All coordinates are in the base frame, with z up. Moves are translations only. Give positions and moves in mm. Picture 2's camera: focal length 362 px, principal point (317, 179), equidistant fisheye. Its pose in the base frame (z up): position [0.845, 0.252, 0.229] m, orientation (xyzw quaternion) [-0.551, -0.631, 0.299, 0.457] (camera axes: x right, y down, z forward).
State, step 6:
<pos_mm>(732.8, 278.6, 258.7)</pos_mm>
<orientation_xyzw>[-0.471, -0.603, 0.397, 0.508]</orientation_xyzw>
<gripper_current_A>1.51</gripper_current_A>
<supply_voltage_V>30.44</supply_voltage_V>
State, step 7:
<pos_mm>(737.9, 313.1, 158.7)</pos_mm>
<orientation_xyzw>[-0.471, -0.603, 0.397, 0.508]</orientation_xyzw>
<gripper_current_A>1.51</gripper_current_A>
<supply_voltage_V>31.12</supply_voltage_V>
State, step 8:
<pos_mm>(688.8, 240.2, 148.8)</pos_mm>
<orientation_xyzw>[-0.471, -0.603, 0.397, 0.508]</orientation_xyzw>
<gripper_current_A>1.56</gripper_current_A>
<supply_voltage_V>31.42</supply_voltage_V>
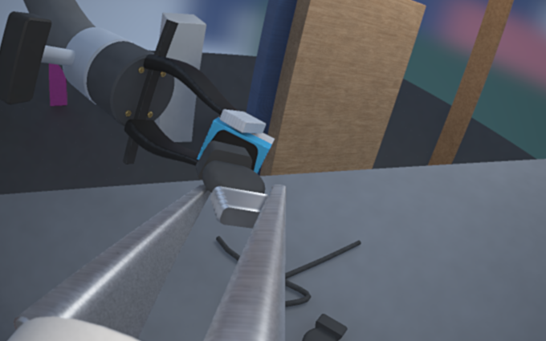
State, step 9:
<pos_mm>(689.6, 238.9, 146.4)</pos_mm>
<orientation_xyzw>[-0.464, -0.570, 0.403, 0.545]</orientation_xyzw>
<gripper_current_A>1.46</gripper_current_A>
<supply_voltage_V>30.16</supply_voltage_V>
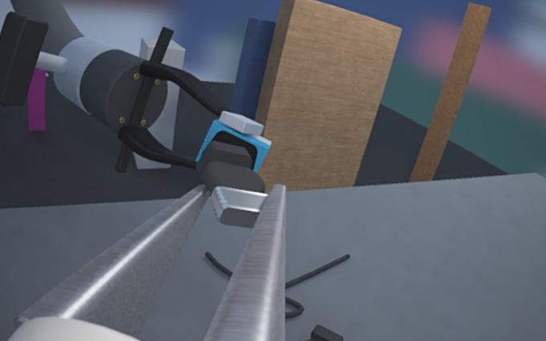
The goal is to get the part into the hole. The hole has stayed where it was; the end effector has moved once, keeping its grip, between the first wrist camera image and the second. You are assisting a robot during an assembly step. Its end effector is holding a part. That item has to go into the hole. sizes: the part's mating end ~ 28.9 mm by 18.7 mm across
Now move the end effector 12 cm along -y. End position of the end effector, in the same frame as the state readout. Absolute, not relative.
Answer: (689.6, 118.9, 146.4)
